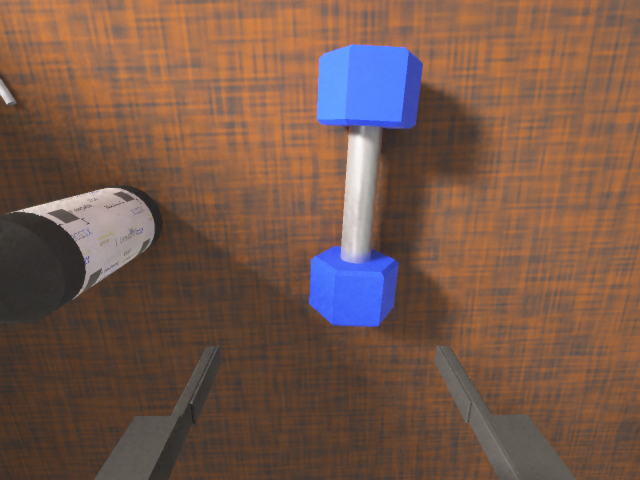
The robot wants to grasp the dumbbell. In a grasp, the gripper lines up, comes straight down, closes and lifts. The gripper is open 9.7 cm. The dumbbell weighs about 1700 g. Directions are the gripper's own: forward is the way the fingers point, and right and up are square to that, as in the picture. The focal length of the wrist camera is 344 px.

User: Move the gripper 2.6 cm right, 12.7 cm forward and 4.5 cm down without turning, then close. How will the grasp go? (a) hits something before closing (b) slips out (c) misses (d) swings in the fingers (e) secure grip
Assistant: b

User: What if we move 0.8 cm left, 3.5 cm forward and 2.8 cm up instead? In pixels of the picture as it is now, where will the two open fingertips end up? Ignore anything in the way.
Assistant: (218, 266) and (403, 266)

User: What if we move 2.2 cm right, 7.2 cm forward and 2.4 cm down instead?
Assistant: (285, 319) and (429, 319)

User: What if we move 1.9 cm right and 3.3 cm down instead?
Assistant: (267, 414) and (469, 413)

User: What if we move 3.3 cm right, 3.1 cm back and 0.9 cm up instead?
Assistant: (289, 386) and (560, 385)
